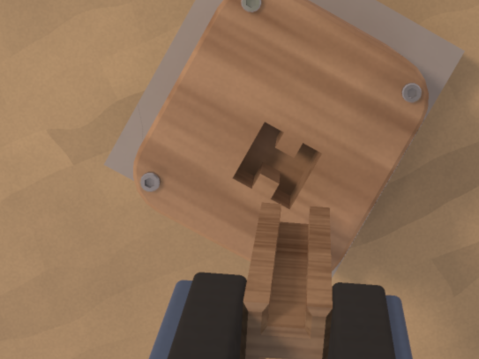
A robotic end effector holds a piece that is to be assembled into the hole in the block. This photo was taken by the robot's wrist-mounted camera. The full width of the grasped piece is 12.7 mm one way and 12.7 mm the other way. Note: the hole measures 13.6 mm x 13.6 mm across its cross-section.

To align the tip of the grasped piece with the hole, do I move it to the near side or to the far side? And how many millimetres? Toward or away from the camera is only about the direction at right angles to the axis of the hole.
near side, 9.3 mm
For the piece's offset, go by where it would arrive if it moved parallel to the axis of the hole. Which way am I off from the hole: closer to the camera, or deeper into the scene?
Deeper into the scene.
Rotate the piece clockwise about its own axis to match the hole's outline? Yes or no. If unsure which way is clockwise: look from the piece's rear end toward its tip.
yes
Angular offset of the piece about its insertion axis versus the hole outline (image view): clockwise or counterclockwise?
counterclockwise
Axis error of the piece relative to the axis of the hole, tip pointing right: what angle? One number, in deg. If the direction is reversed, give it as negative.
+1.3
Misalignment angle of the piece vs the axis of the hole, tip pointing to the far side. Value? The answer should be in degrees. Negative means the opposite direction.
-8.3
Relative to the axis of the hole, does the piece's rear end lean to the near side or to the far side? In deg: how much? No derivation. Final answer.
far side, 8.3°
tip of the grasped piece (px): (293, 233)
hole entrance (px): (277, 165)
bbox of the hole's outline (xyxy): [233, 125, 320, 206]
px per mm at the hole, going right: 4.8
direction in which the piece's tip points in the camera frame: [0.01, -0.22, 0.98]
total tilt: 8.4°
